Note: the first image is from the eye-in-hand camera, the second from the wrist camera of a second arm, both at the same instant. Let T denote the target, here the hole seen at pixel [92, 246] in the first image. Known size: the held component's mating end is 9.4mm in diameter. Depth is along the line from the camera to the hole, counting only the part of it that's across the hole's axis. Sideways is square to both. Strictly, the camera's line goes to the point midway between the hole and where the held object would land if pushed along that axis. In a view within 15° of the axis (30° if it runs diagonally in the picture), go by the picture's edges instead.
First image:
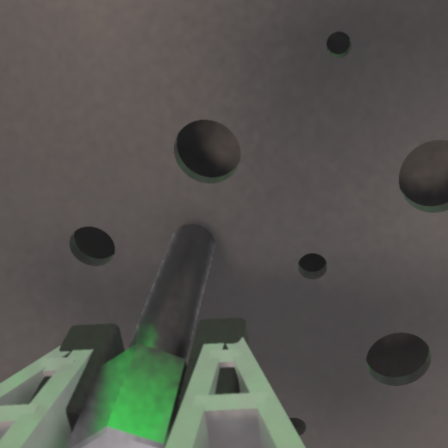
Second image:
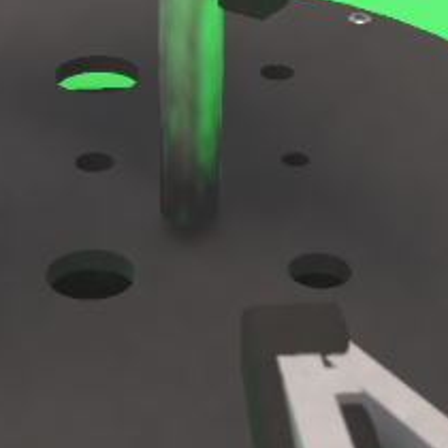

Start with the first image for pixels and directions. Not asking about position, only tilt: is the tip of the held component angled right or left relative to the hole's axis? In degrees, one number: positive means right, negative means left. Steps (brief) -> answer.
Tip at [193, 243]
50 mm back along its center line: [146, 388]
If it were straight, that would be at [146, 388]
The difference has a component of 0.0 px left
At about 6.71 px/mm, that's 0.0 / 6.71 = 0.0 mm
Its tail end leans asin(0.0 / 50) = 0° that way
Answer: 0
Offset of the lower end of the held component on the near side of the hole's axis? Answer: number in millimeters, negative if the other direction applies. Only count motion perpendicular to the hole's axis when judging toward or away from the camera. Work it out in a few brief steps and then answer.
The first image: tip at [193, 243], hole at [92, 246]
The second image: tip at [189, 209], hole at [319, 270]
Let g be the gap along the axis, d the offset away from the first image's camera, and s the offset to the right in the first image
s ≈ 18.8 mm
In the first image it looks -11.1 mm out along the axis: 0.52 g + 0.85 d - 0.1 s = -11.1
In the second image it looks 8.1 mm out along the axis: 0.84 g + 0.29 d + 0.47 s = 8.1
Solving: g = 3.6 mm, d = -13.1 mm
Answer: 13.1
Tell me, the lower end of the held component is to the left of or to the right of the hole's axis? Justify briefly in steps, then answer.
Tip at [193, 243], hole at [92, 246]
Gap along the axis ≈ 3.6 mm
Pushed straight in, it lands at [195, 236]
Its miss has a component of 89.2 px right
Scale that way ≈ 4.74 px/mm
Offset = 89.2 / 4.74 = 18.8 mm
Answer: Right
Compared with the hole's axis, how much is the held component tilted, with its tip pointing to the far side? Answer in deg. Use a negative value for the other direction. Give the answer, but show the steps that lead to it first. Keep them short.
If it were straight, the held component would be seen about 28° from end-on
It's seen about 28° from end-on
Its tail end leans 28 - 28 = 0°
Answer: 0
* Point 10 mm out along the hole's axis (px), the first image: [79, 268]
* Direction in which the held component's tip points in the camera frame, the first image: [-0.06, -0.51, 0.86]
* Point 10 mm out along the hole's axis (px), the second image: [323, 214]
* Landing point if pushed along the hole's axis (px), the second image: [189, 229]
